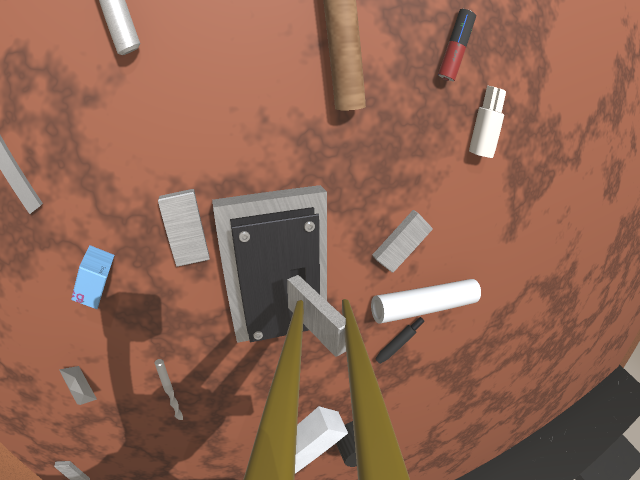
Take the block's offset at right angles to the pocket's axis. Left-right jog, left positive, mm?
-4.4 mm
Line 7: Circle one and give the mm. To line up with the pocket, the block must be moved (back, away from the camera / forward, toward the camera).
Back, away from the camera, 10.5 mm
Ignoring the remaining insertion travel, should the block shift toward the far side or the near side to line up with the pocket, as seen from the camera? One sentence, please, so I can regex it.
It should shift toward the far side.
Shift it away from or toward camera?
Away
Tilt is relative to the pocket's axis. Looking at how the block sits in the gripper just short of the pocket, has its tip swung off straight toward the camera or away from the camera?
Its tip has swung 11° toward the camera.
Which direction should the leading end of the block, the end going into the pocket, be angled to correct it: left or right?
right
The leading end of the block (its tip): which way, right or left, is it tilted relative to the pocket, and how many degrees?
Left, 16°
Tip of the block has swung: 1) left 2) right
1
